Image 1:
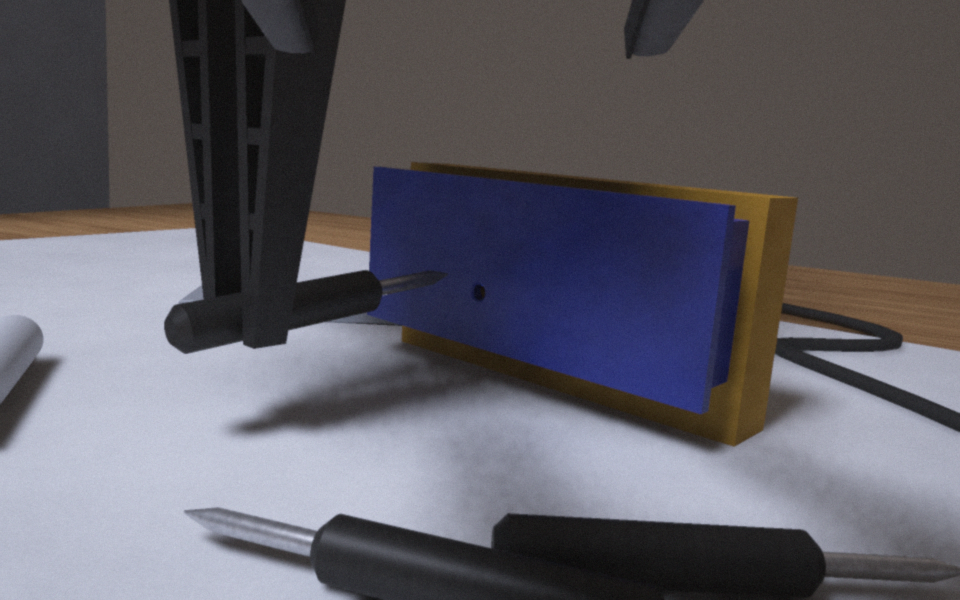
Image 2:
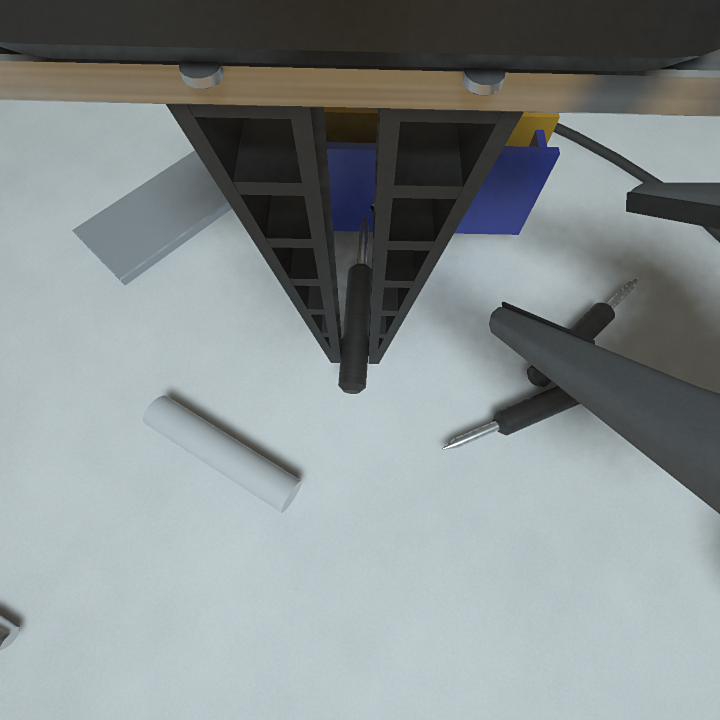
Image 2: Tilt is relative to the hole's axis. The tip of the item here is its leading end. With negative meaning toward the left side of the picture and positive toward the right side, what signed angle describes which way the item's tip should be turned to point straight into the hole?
-2.9°
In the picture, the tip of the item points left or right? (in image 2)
right
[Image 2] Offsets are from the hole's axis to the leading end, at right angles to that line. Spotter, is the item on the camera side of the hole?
Yes
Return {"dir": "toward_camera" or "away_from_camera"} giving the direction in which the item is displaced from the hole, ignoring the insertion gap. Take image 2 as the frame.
{"dir": "toward_camera"}
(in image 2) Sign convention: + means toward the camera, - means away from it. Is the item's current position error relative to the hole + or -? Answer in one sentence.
The error is +.
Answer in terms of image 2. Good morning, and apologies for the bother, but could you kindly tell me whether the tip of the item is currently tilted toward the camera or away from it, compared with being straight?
Toward
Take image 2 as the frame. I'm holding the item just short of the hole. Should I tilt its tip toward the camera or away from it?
Away from the camera.
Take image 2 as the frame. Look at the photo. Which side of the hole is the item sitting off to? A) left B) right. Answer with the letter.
A
